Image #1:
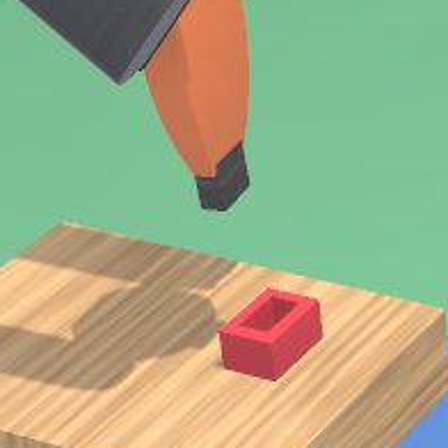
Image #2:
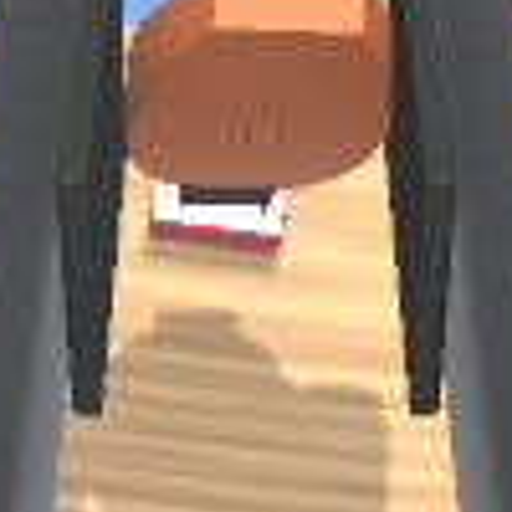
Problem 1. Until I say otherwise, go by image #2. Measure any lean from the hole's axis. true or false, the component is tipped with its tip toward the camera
false

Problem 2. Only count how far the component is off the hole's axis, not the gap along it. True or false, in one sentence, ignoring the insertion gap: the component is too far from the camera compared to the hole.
False, it is not too far from the camera.

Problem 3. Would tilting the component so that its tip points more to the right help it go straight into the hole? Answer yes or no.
yes

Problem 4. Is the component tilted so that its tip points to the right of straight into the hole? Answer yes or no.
no

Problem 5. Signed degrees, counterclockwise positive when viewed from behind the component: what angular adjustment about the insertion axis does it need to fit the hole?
-6

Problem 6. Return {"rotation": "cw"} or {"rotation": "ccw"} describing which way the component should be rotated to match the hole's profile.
{"rotation": "cw"}
